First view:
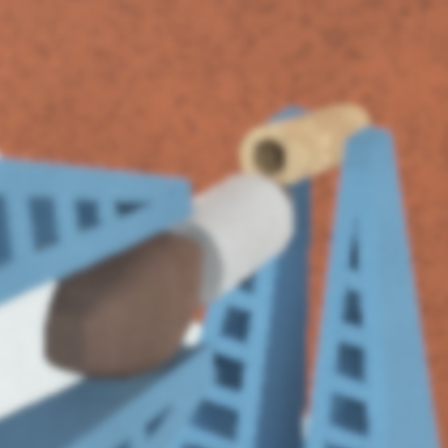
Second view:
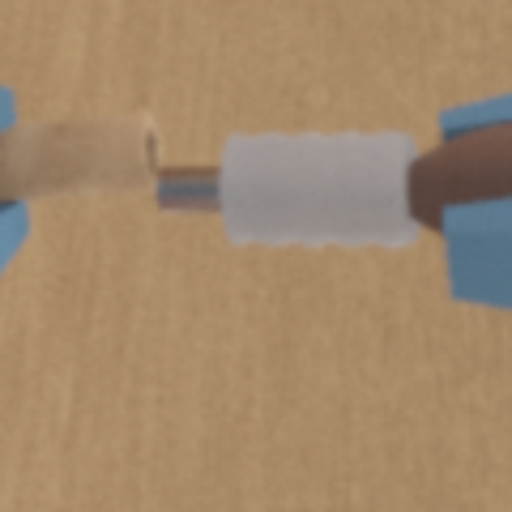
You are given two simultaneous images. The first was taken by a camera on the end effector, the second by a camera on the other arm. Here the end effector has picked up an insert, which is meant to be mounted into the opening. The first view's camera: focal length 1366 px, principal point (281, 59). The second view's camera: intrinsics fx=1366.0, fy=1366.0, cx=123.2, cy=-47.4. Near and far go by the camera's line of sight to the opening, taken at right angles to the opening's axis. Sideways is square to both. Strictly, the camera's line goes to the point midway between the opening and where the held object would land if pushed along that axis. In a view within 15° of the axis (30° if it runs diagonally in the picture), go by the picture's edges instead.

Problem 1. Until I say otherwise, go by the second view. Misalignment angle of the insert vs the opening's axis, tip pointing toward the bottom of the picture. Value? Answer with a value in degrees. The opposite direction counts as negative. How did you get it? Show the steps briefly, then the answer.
Tip at (162, 189)
30 mm back along its center line: (493, 188)
If it were straight, that would be at (493, 166)
The difference has a component of 21.6 px toward the bottom of the picture
At about 11.72 px/mm, that's 21.6 / 11.72 = 1.8 mm
Its back end leans asin(1.8 / 30) = 3° that way, so its tip points toward the top of the picture
So: -3
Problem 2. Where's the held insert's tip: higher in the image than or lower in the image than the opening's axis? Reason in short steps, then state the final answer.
Tip at (162, 189), opening at (152, 152)
Gap along the axis ≈ 1.5 mm
Pushed straight in, it lands at (146, 190)
Its miss has a component of 37.5 px toward the bottom of the picture
Scale that way ≈ 10.65 px/mm
Offset = 37.5 / 10.65 = 3.5 mm
So: Lower
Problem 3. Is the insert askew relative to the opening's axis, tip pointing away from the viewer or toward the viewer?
Away
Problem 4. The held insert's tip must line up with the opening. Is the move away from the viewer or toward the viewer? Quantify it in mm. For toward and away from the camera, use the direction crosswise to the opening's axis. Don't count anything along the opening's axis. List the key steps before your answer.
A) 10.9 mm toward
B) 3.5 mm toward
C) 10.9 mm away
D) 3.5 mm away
The second view: tip at (162, 189), opening at (152, 152)
The first view: tip at (278, 198), opening at (268, 157)
Let g be the gap along the axis, d the offset away from the second view's camera, and s the offset downward in the second view
s ≈ 3.5 mm
In the second view it looks 0.6 mm out along the axis: 0.97 g + 0.24 d = 0.6
In the first view it looks 4.9 mm across the axis (down is positive): -0.74 d + 0.67 s = 4.9
Solving: g = 1.5 mm, d = -3.5 mm
So: D
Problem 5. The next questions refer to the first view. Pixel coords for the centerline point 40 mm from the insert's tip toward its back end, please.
(94, 322)
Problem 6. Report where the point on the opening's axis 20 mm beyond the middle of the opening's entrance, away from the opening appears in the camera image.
(183, 186)
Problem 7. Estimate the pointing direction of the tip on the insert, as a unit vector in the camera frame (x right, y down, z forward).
[0.42, -0.19, 0.89]
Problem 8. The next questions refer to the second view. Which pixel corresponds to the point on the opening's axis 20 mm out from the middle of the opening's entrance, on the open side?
(360, 136)
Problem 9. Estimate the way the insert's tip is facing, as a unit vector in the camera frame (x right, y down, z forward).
[-0.94, 0.06, 0.35]
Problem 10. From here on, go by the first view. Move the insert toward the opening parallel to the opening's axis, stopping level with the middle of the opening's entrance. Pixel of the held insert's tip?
(284, 196)
